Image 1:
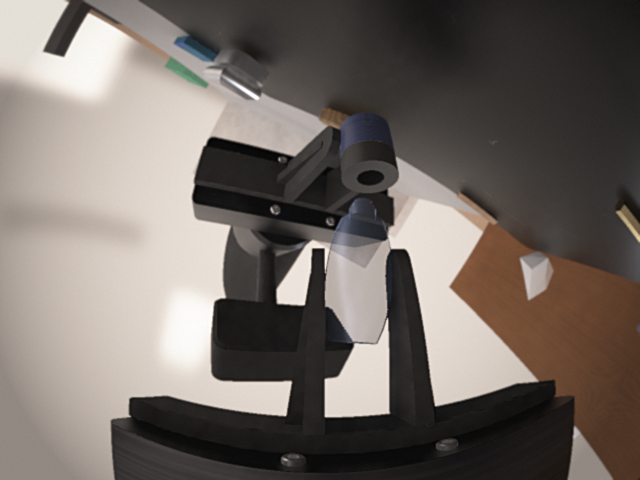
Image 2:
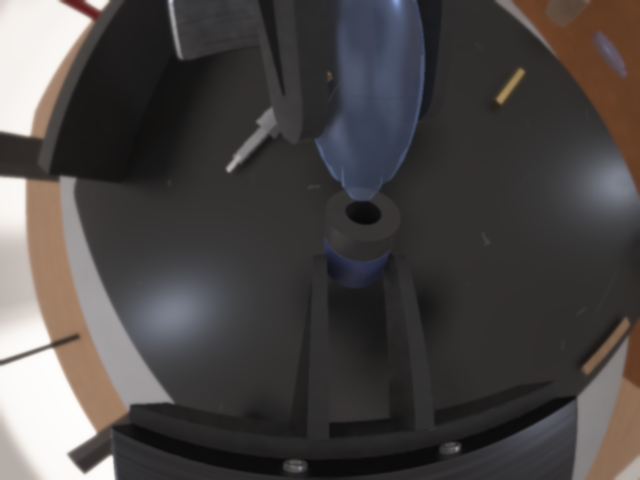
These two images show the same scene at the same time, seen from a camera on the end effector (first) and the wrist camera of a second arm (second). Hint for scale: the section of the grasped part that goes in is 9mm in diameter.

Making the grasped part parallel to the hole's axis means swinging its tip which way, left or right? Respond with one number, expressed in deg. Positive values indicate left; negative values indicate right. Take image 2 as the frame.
5
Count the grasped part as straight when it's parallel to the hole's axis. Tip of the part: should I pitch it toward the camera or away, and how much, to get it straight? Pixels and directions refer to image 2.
Toward, 3°
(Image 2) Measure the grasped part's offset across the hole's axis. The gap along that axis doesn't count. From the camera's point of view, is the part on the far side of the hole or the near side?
The near side
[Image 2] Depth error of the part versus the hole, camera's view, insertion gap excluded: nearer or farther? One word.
nearer
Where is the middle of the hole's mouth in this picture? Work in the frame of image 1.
(370, 178)
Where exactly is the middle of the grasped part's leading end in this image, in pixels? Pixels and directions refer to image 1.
(363, 202)
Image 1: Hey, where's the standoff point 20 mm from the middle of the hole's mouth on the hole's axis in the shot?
(375, 230)
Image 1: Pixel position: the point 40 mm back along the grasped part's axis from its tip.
(355, 322)
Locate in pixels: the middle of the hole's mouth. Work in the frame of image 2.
(363, 211)
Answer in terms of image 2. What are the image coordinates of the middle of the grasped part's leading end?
(361, 192)
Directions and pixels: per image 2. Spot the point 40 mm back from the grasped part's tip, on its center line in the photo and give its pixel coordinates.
(360, 8)
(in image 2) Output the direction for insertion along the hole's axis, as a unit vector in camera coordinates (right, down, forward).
[0.00, 0.64, 0.77]
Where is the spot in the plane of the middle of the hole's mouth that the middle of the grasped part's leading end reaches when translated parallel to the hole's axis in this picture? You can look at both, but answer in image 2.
(357, 219)
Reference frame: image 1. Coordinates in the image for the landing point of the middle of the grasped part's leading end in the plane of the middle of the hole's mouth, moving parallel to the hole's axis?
(361, 180)
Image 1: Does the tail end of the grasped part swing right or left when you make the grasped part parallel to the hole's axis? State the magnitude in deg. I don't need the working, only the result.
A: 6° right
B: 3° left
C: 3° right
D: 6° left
A
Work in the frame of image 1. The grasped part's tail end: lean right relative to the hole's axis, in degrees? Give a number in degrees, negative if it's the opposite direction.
-6
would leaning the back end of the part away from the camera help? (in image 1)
yes
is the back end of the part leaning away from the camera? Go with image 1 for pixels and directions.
no
